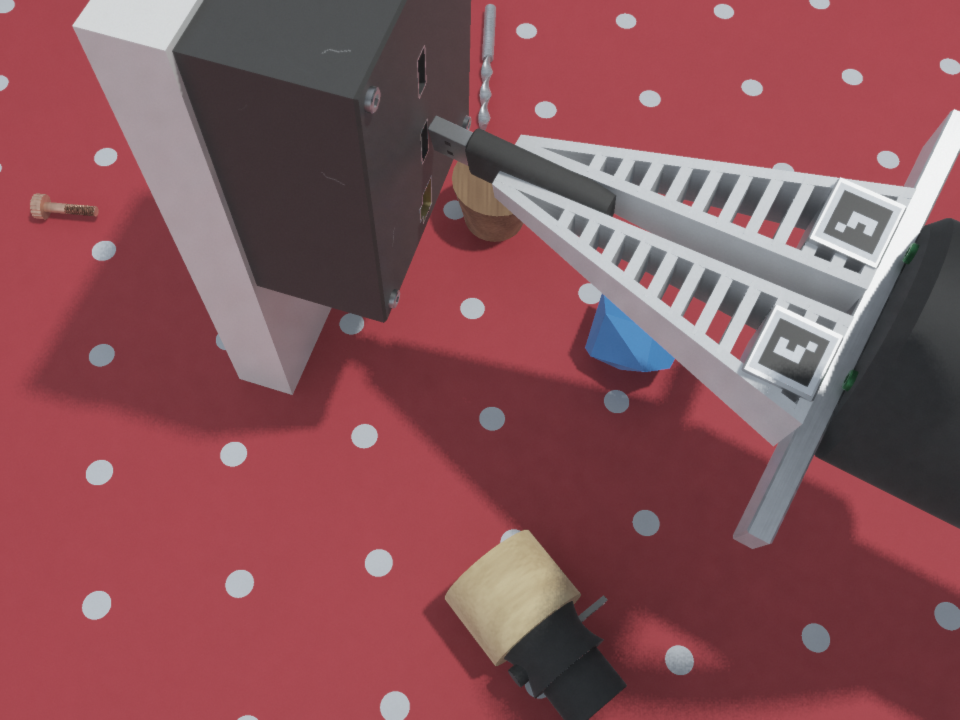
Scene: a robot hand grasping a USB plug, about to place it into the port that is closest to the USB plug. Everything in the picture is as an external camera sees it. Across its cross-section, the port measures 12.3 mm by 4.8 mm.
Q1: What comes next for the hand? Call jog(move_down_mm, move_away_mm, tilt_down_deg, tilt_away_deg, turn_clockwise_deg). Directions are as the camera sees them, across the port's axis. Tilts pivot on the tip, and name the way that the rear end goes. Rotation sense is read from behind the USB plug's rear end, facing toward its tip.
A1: jog(3.0, -2.6, -9, 7, 14)

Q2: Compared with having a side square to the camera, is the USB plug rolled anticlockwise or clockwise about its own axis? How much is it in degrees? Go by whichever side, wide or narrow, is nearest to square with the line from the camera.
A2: Clockwise, 22°
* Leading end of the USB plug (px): [434, 132]
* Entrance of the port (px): [424, 141]
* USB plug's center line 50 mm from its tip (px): [602, 211]
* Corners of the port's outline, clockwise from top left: [427, 119], [428, 150], [422, 163], [420, 133]
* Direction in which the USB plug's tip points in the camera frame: [-0.87, -0.45, 0.20]
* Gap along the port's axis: 1.4 mm
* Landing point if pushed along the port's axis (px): [429, 131]
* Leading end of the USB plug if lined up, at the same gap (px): [429, 143]
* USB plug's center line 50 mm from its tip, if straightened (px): [616, 181]
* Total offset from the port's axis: 4.0 mm
